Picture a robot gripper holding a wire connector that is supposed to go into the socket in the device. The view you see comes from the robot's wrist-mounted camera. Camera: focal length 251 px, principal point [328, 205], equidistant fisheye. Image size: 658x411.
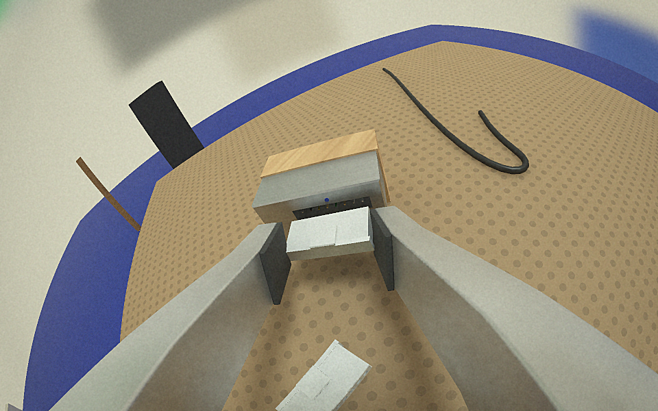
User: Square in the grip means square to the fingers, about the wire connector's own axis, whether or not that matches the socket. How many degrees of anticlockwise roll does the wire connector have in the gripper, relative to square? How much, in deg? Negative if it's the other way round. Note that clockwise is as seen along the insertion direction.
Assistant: 17
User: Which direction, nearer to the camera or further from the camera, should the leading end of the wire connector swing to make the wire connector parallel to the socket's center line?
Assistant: further
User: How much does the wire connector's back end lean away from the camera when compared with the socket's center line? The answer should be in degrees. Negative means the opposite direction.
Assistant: 3
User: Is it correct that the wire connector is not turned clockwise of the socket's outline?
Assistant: Yes
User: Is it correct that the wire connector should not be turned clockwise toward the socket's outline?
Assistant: No
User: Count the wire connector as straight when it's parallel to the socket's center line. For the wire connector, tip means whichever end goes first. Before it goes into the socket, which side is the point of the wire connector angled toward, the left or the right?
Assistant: It's angled toward the right.
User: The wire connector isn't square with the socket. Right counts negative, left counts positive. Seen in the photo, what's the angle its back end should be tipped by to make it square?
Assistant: -2°
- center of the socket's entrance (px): [331, 209]
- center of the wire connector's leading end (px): [330, 218]
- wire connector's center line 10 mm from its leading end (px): [328, 237]
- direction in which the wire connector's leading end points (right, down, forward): [0.11, -0.74, 0.66]
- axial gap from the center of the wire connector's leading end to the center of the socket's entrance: 5.8 mm
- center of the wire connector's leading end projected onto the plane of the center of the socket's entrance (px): [331, 209]
